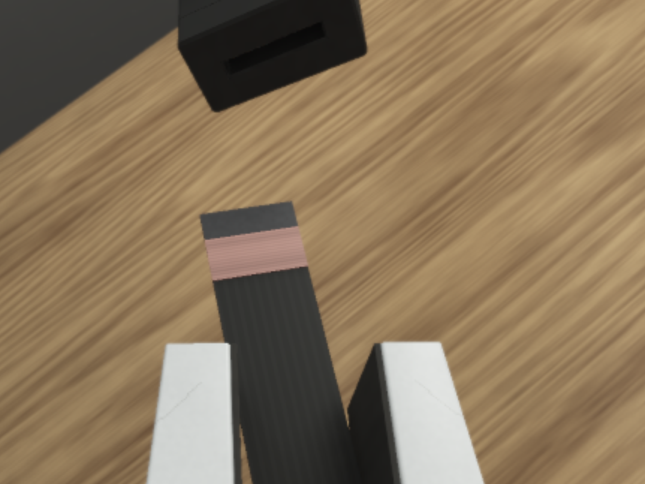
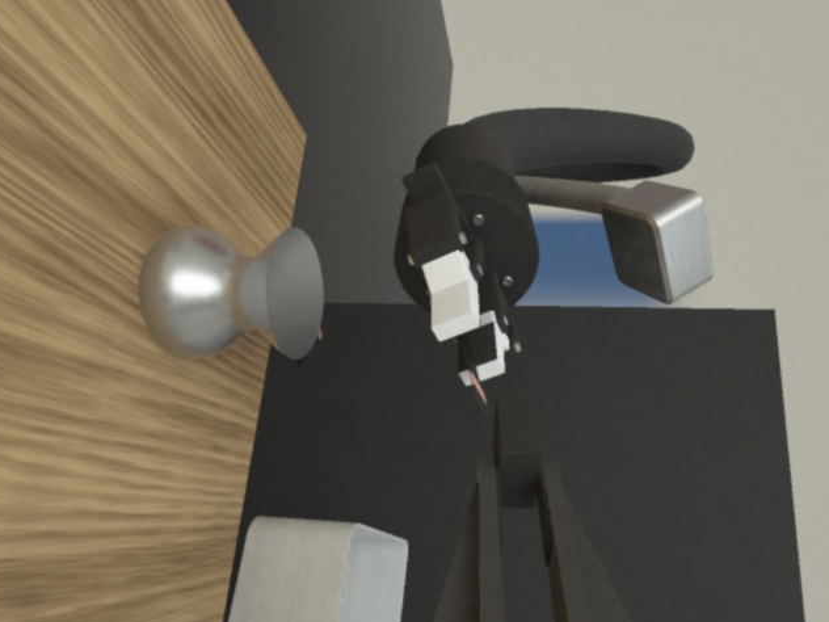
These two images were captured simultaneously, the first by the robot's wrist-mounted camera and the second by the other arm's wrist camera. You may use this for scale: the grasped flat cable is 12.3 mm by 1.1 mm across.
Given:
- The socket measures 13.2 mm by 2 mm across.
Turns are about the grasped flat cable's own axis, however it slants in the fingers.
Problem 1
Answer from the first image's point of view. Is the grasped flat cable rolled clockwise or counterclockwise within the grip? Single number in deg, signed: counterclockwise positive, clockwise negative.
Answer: 2.2
